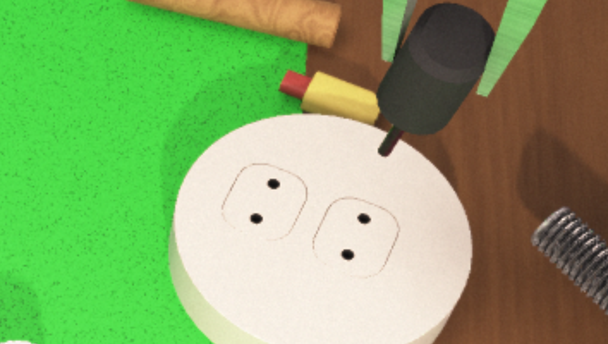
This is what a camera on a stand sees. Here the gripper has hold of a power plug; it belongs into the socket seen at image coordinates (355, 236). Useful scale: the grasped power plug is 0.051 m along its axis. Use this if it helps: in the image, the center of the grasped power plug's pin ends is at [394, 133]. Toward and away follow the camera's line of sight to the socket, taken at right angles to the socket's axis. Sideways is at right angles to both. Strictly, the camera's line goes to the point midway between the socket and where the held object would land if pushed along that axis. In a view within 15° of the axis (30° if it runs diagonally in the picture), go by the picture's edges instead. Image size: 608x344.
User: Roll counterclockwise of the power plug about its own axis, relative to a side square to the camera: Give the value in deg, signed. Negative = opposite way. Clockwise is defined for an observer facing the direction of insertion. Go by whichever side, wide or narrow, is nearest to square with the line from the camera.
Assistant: 3
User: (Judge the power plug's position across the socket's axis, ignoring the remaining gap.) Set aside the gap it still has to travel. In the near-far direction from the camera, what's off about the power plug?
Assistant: It's too near the camera.
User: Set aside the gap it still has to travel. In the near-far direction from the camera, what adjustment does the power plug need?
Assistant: Move it farther from the camera.
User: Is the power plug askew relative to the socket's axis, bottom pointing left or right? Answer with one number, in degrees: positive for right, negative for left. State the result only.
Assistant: -8
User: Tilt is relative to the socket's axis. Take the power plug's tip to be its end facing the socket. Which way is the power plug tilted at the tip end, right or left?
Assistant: Left
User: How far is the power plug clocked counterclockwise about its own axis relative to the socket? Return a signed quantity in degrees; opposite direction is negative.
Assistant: -3
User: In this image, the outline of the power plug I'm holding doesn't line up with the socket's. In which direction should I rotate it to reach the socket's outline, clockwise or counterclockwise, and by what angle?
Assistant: Counterclockwise, 3°.
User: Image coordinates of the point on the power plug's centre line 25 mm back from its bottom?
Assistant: [422, 88]
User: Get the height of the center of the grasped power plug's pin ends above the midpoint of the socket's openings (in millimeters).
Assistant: 81
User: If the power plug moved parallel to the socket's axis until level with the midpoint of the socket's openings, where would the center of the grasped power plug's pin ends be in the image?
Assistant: [342, 264]
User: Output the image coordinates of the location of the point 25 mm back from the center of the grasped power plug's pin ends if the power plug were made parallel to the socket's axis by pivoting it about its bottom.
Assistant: [413, 84]
